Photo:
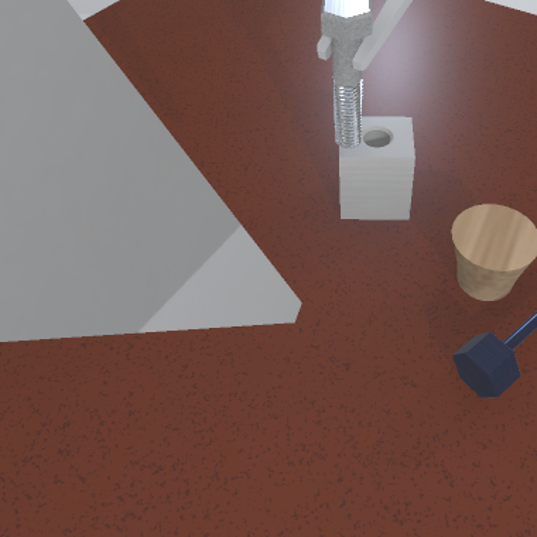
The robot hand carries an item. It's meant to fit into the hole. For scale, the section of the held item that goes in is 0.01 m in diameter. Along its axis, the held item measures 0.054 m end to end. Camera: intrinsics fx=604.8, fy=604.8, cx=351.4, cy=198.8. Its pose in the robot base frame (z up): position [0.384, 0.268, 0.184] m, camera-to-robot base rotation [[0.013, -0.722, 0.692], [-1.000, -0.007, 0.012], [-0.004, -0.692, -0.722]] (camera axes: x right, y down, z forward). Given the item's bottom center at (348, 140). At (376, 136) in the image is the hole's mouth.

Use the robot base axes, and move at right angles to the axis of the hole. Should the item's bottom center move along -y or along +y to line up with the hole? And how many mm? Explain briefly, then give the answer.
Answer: Move right ≈ 10.7 mm, along [-0.01, -1.00, 0.00]
Move to the far side ≈ 6.1 mm, along [1.00, -0.01, 0.00]
y: 10.7 × -1.0 + 6.1 × -0.01 = -10.8 mm
=> 10.8 mm -y
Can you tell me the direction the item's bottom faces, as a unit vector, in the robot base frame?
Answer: [0.00, 0.00, -1.00]
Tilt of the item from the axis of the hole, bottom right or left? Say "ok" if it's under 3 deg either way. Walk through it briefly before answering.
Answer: Bottom at (348, 140)
50 mm back along its center line: (347, 17)
If it were straight, that would be at (347, 17)
The difference has a component of 0.0 px right
At about 3.21 px/mm, that's 0.0 / 3.21 = 0.0 mm
Its rear end leans asin(0.0 / 50) = 0° that way
=> ok
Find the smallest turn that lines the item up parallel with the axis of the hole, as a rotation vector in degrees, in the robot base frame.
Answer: [0, 0, 0]
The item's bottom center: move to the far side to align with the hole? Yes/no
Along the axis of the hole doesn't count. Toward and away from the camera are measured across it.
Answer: yes
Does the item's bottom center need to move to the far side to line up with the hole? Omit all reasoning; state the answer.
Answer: yes
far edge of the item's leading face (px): (348, 131)
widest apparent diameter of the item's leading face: 26 px
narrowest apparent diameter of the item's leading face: 17 px
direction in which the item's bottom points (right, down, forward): [0.00, 0.69, 0.72]
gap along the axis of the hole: 3.2 mm
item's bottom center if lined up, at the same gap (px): (377, 130)
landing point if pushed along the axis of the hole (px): (348, 146)
